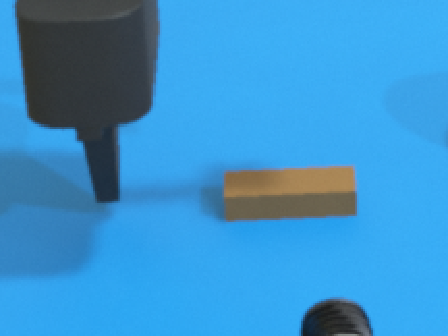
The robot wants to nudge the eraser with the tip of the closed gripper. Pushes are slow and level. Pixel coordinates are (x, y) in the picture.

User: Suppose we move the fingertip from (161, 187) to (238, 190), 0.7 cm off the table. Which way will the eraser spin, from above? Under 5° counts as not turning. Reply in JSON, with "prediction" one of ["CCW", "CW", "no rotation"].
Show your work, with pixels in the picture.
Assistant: In the picture, it goes mostly right.
The center of mass is at (290, 193).
The push's line passes through the center of mass.
Pushing right, through the center of mass, slides it with almost no turn.
Answer: {"prediction": "no rotation"}
